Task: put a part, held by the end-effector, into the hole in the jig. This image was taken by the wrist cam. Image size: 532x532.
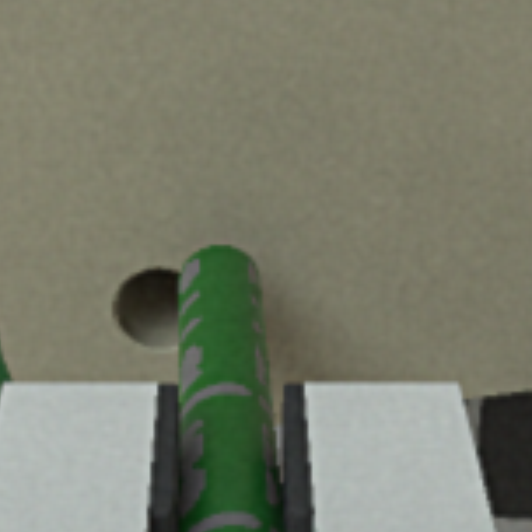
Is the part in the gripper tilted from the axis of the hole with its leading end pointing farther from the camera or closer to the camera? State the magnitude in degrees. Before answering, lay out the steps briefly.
Leading end at (219, 282)
30 mm back along its center line: (228, 471)
If it were straight, that would be at (217, 479)
The difference has a component of 8.3 px closer to the camera
At about 14.14 px/mm, that's 8.3 / 14.14 = 0.6 mm
Its rear end leans asin(0.6 / 30) = 1° that way, so its leading end points farther from the camera
So: 1 degree farther
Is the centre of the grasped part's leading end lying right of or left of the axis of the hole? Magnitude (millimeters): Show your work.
Leading end at (219, 282), hole at (159, 310)
Gap along the axis ≈ 2.8 mm
Pushed straight in, it lands at (219, 268)
Its miss has a component of 58.3 px right
Scale that way ≈ 12.56 px/mm
Offset = 58.3 / 12.56 = 4.6 mm
So: 4.6 mm right
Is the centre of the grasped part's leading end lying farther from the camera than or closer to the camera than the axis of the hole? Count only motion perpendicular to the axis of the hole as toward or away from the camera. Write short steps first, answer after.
Leading end at (219, 282), hole at (159, 310)
Gap along the axis ≈ 2.8 mm
Pushed straight in, it lands at (219, 268)
Its miss has a component of 45.3 px closer to the camera
Scale that way ≈ 11.52 px/mm
Offset = 45.3 / 11.52 = 3.9 mm
So: closer
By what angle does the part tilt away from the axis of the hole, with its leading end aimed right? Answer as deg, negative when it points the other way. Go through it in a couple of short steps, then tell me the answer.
Leading end at (219, 282)
30 mm back along its center line: (228, 471)
If it were straight, that would be at (217, 479)
The difference has a component of 11.0 px right
At about 15.91 px/mm, that's 11.0 / 15.91 = 0.7 mm
Its rear end leans asin(0.7 / 30) = 1° that way, so its leading end points left
So: -1
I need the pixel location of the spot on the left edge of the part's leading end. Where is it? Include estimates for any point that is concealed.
(178, 281)
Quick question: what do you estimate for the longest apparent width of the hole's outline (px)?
88
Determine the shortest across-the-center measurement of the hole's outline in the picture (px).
80
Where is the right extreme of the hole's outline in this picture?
(203, 312)
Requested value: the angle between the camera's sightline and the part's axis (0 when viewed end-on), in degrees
23
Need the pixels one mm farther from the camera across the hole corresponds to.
11.4
